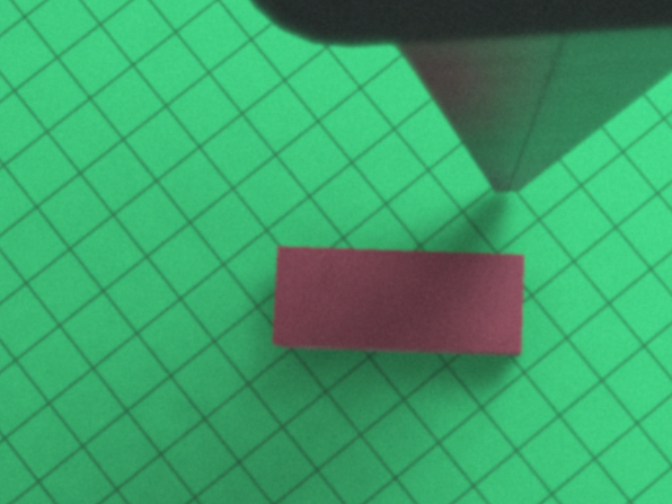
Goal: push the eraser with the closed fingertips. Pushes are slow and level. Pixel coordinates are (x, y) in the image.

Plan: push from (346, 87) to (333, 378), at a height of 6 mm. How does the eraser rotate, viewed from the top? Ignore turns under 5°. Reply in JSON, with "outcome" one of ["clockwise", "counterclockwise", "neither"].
{"outcome": "counterclockwise"}
